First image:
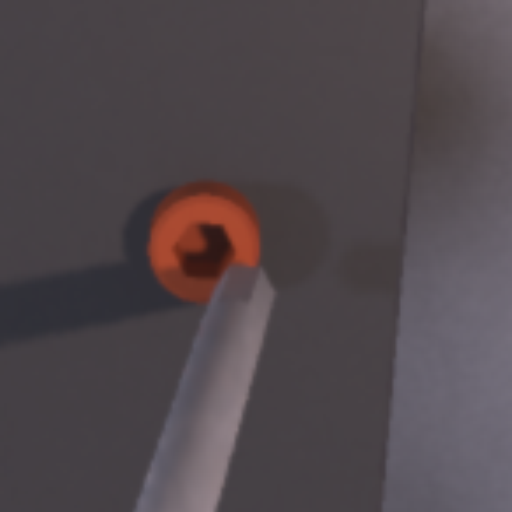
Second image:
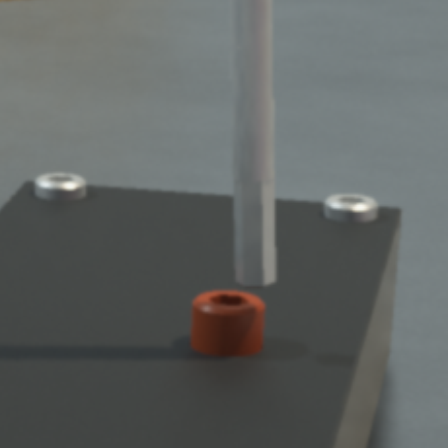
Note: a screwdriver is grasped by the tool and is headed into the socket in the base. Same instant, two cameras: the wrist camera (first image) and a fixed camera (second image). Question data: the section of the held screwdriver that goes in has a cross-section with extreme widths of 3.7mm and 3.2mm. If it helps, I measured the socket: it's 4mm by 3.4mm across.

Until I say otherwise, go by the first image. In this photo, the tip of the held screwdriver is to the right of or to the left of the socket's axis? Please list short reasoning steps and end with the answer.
Tip at [244, 290], socket at [204, 250]
Gap along the axis ≈ 2.3 mm
Pushed straight in, it lands at [244, 281]
Its miss has a component of 41.0 px to the right
Scale that way ≈ 16.36 px/mm
Offset = 41.0 / 16.36 = 2.5 mm
Answer: right

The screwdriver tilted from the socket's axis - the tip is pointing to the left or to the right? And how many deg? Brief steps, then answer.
Tip at [244, 290]
30 mm back along its center line: [203, 422]
If it were straight, that would be at [245, 426]
The difference has a component of 42.1 px to the left
At about 19.04 px/mm, that's 42.1 / 19.04 = 2.2 mm
Its rear end leans asin(2.2 / 30) = 4° that way, so its tip points to the right
Answer: right, 4 deg

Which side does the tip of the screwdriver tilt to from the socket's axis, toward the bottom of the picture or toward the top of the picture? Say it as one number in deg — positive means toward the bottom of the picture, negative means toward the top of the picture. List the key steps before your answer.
Tip at [244, 290]
30 mm back along its center line: [203, 422]
If it were straight, that would be at [245, 426]
The difference has a component of 3.4 px toward the top of the picture
At about 18.33 px/mm, that's 3.4 / 18.33 = 0.2 mm
Its rear end leans asin(0.2 / 30) = 0° that way
Answer: 0
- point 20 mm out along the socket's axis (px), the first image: [200, 332]
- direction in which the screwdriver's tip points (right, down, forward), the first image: [0.13, -0.33, 0.94]
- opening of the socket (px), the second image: [228, 300]
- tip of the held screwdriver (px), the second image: [255, 283]
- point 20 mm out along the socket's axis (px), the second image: [240, 87]
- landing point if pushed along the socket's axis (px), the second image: [254, 307]

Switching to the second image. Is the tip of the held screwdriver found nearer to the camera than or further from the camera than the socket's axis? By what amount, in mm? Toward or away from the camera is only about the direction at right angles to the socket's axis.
nearer, 2.0 mm
